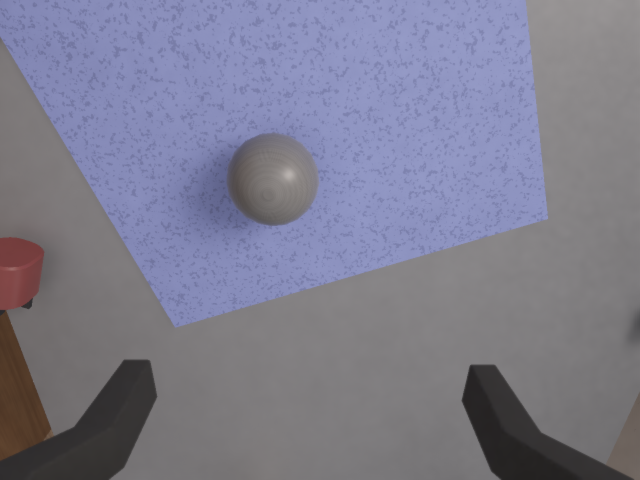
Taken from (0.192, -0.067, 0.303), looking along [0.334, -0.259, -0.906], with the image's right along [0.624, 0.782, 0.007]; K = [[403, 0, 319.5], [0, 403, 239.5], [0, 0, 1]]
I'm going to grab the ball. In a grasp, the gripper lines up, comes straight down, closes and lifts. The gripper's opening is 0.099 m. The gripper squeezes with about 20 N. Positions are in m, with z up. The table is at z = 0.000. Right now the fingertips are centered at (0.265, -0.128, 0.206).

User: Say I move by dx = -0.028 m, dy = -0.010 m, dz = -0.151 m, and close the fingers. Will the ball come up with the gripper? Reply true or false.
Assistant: false

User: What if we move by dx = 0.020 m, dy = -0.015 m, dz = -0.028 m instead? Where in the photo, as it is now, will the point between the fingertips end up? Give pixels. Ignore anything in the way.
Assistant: (314, 377)

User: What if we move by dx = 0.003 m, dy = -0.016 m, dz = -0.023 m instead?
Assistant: (284, 361)

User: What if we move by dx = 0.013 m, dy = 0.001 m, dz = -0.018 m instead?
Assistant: (334, 364)

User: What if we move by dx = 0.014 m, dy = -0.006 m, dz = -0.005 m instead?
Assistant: (323, 404)

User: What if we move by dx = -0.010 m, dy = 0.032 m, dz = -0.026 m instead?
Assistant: (364, 265)

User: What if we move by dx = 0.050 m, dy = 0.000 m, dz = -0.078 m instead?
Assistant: (372, 328)

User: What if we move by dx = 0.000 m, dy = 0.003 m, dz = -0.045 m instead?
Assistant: (318, 298)

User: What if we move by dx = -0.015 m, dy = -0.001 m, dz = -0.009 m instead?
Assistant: (280, 336)
